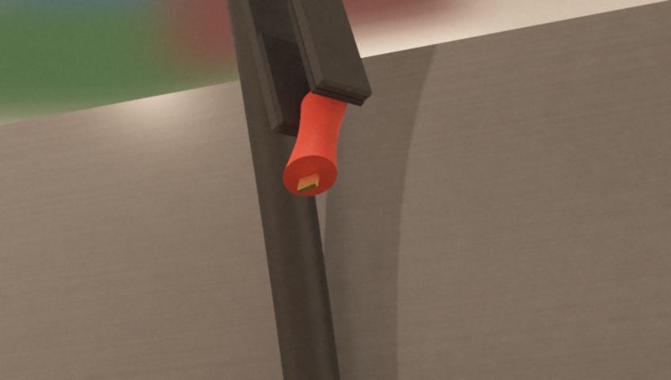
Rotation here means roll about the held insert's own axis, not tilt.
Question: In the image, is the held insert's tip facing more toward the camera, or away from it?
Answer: Toward
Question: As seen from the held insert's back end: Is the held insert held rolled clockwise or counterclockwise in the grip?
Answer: Counterclockwise
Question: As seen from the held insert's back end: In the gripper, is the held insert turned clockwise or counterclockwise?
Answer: Counterclockwise
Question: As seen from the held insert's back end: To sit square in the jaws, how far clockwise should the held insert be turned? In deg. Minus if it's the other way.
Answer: 23
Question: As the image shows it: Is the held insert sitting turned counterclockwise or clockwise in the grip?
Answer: Clockwise
